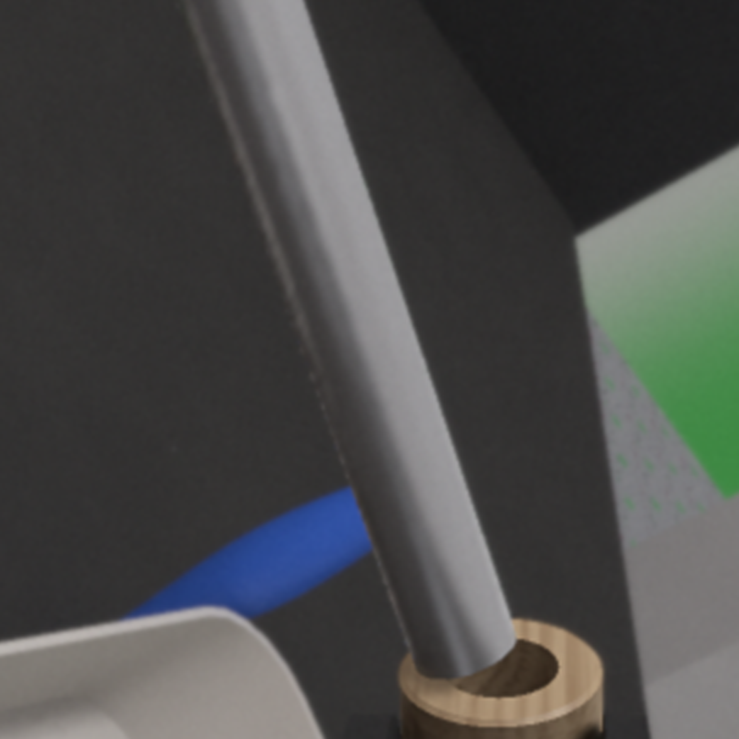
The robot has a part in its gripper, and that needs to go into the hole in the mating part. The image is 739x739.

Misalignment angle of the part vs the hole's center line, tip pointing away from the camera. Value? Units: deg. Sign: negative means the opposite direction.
-3

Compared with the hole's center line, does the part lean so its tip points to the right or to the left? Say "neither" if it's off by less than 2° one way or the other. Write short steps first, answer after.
Tip at (465, 650)
30 mm back along its center line: (342, 297)
If it were straight, that would be at (457, 285)
The difference has a component of 116.1 px to the left
At about 13.95 px/mm, that's 116.1 / 13.95 = 8.3 mm
Its back end leans asin(8.3 / 30) = 16° that way, so its tip points to the right
Answer: Right
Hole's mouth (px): (500, 666)
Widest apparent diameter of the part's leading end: 106 px
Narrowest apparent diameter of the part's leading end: 47 px
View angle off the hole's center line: 59°
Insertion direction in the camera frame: [0.00, 0.92, 0.39]
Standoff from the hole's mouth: 1.7 mm
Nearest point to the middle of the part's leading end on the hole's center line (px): (500, 648)
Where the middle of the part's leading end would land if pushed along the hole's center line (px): (466, 669)
